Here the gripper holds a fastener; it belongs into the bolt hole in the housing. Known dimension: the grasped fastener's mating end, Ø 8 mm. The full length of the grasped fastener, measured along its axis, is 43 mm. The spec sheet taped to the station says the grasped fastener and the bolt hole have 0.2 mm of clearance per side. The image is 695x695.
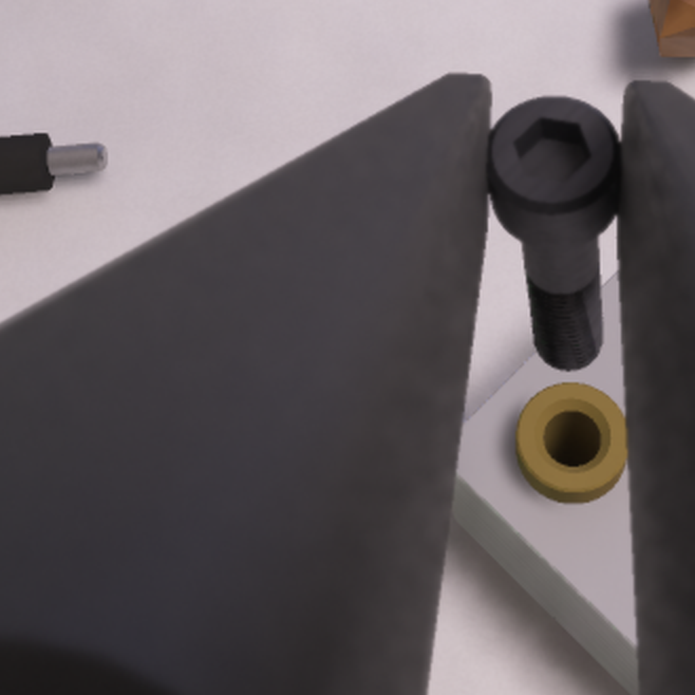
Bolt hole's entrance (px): (572, 435)
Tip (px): (568, 340)
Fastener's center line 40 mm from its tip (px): (553, 166)
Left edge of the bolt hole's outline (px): (543, 432)
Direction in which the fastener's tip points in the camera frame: [0.11, 0.56, 0.82]
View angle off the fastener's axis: 23 degrees
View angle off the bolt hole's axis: 19 degrees
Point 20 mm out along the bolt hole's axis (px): (577, 383)
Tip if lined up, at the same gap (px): (585, 293)
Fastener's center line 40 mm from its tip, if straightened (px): (580, 165)
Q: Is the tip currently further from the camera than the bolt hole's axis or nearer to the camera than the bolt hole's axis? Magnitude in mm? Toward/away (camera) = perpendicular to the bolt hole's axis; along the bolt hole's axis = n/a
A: Nearer, 6.0 mm
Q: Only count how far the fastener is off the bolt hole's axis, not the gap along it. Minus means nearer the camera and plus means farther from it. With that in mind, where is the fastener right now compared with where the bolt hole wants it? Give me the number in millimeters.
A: -6.0 mm
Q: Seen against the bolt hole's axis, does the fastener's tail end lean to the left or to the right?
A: Left
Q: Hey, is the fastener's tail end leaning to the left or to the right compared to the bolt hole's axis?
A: Left
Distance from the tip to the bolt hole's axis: 6.2 mm
